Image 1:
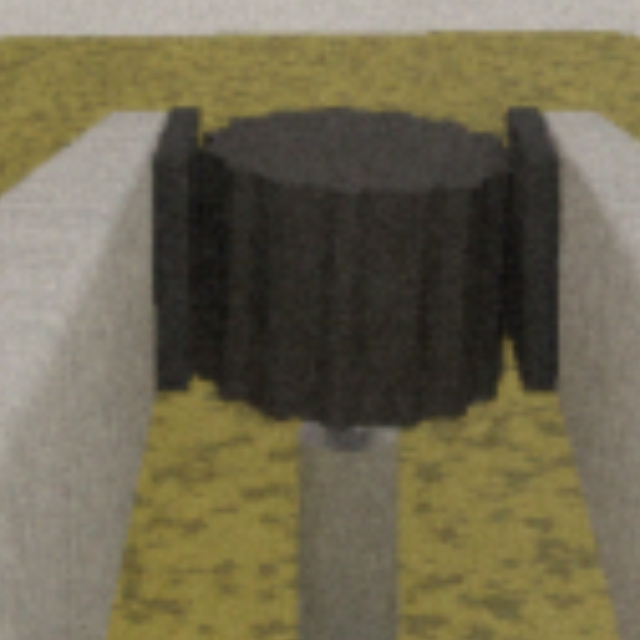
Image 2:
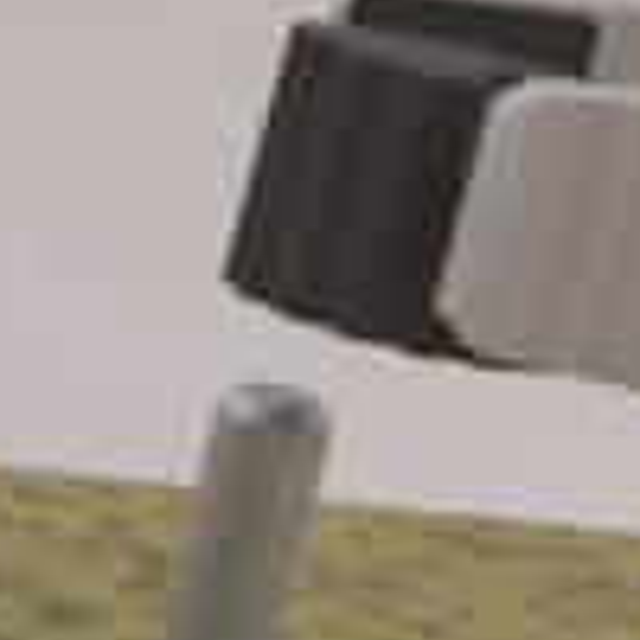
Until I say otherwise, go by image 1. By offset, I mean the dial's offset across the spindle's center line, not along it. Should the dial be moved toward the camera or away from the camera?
away from the camera

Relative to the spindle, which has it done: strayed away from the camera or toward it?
toward

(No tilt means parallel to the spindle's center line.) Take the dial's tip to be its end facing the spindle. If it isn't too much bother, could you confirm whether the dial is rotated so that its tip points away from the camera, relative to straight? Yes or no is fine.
Yes

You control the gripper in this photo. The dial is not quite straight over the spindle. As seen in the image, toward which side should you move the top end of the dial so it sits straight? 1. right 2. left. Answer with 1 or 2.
2

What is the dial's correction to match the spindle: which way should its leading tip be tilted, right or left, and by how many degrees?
Right, 2.8 degrees
